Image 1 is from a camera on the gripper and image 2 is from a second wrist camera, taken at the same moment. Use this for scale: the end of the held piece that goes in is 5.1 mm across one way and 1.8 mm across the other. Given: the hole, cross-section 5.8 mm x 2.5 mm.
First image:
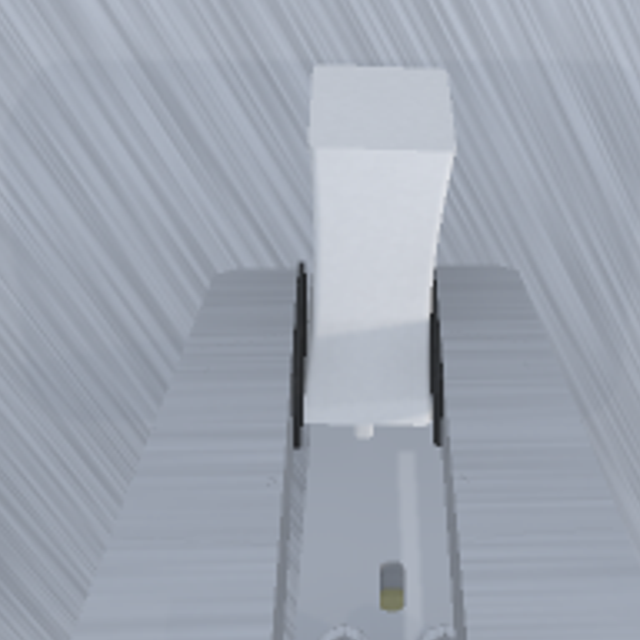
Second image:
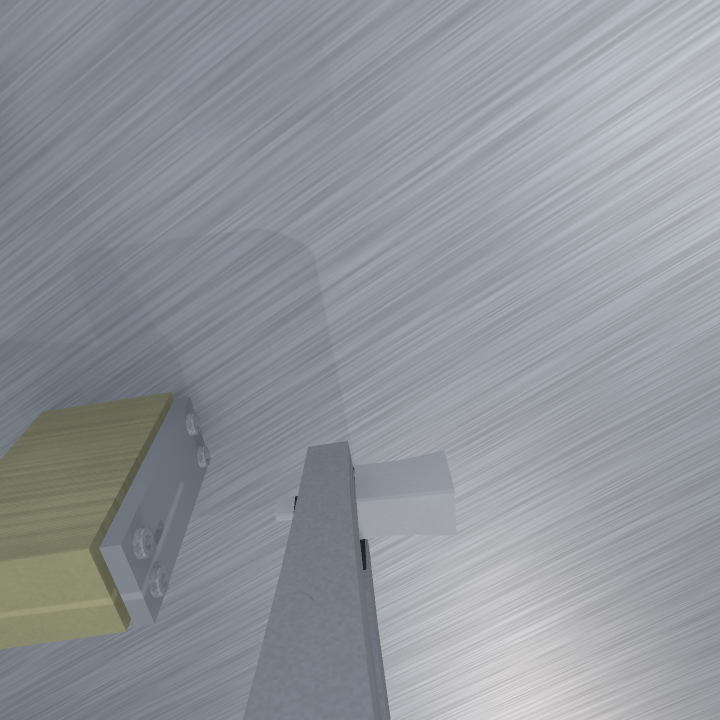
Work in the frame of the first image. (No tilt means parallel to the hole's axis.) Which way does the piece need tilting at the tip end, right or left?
Right
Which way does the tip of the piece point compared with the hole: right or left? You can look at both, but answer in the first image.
Left
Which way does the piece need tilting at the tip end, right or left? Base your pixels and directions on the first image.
Right
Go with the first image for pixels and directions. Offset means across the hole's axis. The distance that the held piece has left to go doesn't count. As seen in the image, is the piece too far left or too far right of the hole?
Too far left
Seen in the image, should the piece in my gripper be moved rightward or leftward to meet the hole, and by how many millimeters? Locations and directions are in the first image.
Rightward, 2.7 mm
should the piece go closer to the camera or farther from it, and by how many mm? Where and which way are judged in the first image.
farther from the camera, 2.0 mm
